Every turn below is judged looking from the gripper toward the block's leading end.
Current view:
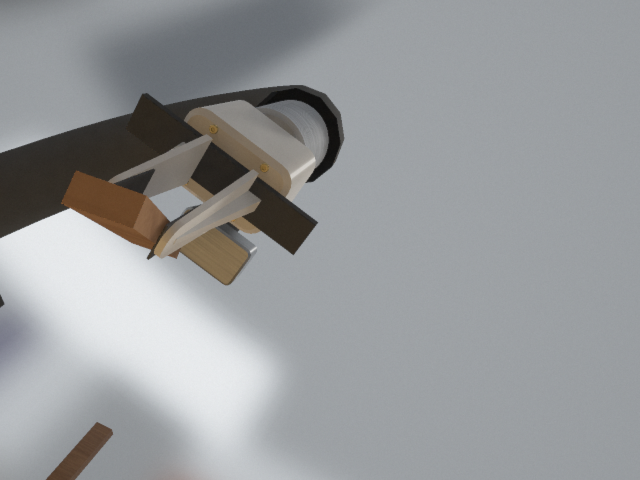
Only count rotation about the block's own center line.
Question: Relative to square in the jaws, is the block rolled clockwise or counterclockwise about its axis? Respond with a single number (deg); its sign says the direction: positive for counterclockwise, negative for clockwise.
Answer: -18

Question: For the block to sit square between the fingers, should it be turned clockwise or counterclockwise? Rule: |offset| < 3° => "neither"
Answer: Counterclockwise
